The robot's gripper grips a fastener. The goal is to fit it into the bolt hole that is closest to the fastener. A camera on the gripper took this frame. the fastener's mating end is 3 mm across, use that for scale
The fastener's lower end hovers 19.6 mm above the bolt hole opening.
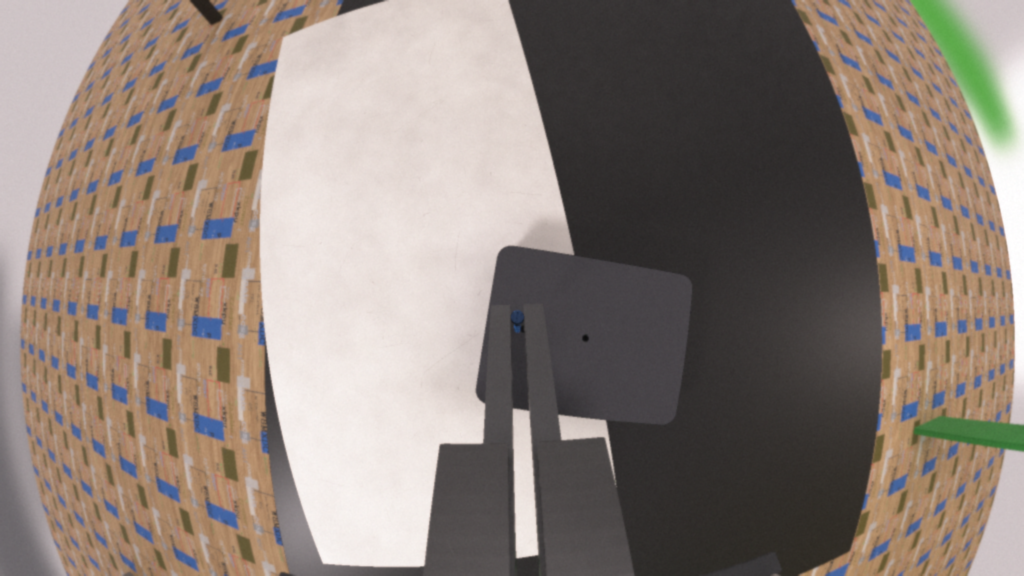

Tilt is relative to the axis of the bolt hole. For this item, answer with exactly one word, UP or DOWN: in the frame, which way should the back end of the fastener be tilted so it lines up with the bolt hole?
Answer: DOWN

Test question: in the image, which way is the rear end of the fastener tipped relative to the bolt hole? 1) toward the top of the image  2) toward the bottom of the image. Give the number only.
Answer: 1

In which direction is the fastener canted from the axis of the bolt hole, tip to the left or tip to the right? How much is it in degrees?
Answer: 0 degrees
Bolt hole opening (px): [523, 328]
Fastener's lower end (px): [517, 329]
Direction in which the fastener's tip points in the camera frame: [-0.01, 0.30, 0.95]
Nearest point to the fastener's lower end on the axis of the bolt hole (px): [524, 328]
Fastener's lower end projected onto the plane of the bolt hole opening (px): [517, 330]
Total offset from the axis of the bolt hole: 3.3 mm
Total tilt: 10 degrees
